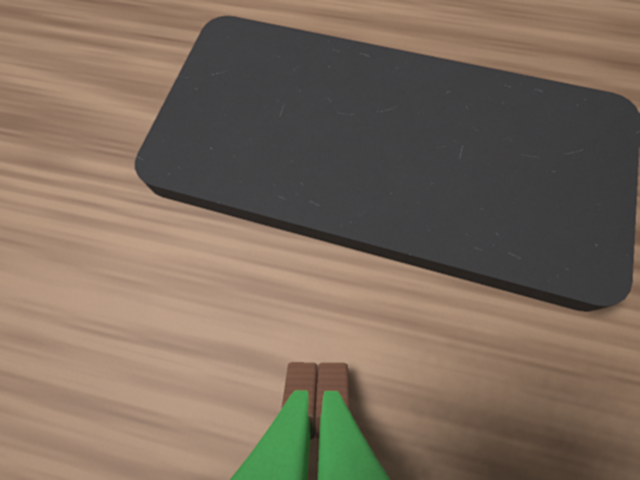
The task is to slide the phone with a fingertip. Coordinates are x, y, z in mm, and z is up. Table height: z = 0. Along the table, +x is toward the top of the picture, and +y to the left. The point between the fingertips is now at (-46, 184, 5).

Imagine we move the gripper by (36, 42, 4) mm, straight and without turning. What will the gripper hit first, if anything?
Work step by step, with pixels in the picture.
Path of the gripper's tip: (318, 373) to (183, 253)
Height above the table: 5 mm to 9 mm
Nothing is in the way.
Answer: Nothing
